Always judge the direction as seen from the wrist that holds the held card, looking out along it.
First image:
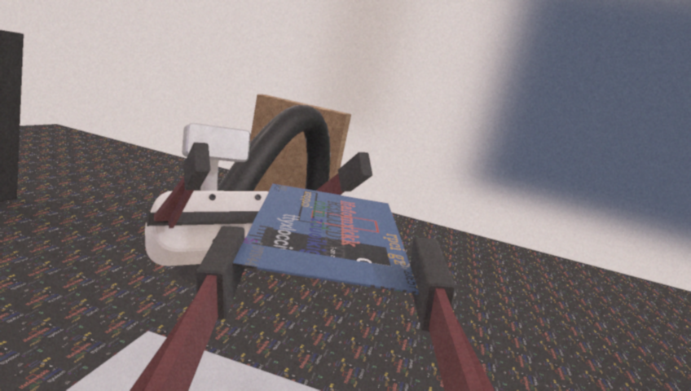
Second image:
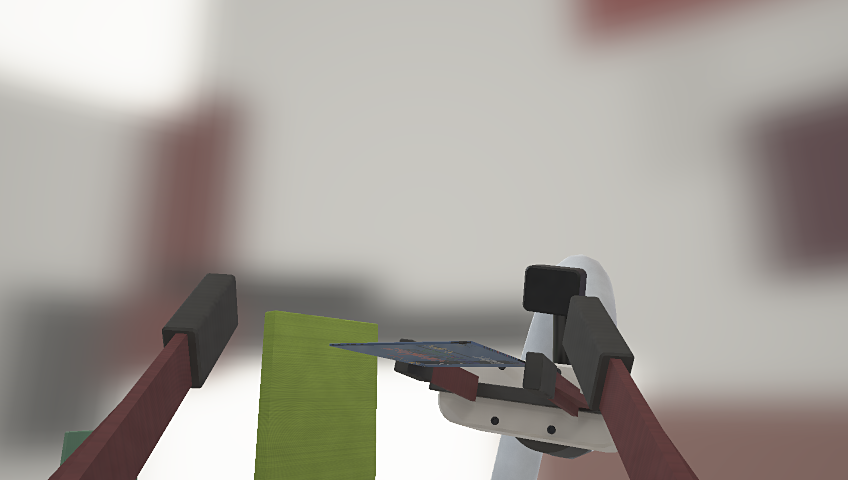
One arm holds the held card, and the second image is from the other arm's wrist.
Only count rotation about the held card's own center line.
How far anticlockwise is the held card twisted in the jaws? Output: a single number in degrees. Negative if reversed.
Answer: -6.3

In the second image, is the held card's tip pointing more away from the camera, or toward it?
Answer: Toward

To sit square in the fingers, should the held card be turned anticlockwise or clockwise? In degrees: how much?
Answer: 6.3° anticlockwise
